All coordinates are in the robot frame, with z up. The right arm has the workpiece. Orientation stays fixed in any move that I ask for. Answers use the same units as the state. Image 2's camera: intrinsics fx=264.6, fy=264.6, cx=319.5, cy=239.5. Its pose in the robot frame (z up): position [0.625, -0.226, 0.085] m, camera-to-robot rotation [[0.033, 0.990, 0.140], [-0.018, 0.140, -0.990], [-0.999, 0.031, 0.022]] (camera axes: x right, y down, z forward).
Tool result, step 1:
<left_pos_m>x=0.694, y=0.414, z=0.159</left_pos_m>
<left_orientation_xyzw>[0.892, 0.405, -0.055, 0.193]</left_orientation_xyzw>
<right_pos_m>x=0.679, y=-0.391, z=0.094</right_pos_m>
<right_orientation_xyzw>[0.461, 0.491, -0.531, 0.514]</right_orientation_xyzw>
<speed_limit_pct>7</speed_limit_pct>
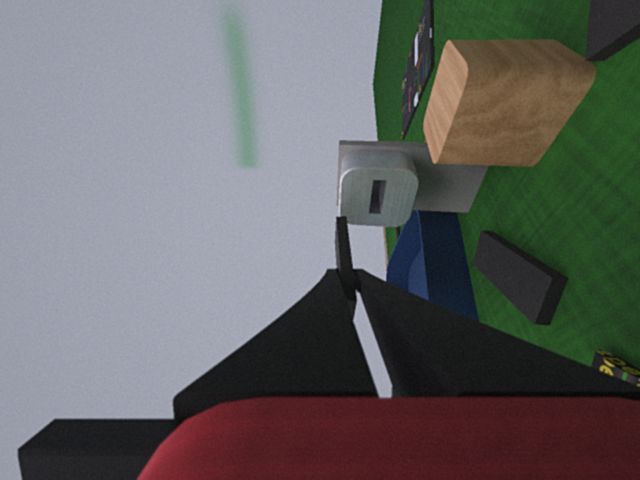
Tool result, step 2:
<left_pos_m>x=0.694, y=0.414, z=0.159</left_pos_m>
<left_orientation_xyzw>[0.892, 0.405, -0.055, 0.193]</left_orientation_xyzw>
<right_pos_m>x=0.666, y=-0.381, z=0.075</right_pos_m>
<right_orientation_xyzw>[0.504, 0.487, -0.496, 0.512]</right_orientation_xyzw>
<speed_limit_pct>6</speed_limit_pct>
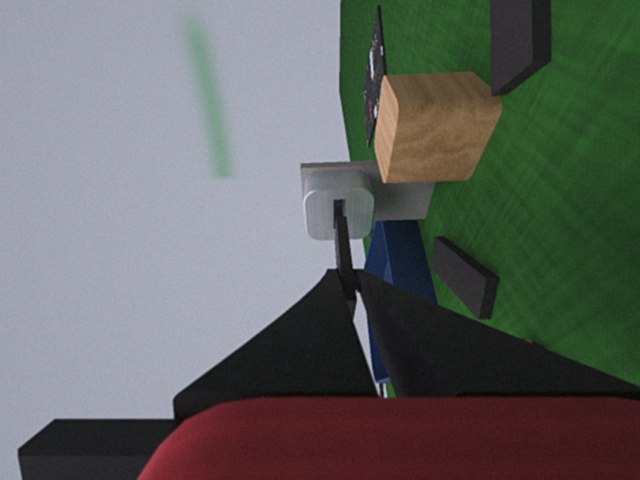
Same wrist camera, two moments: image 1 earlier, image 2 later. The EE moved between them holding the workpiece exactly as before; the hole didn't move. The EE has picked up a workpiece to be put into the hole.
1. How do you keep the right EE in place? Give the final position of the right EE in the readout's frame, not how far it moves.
x=0.666, y=-0.381, z=0.075

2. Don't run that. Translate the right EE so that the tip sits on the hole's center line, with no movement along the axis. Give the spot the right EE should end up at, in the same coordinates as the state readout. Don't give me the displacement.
x=0.662, y=-0.378, z=0.075
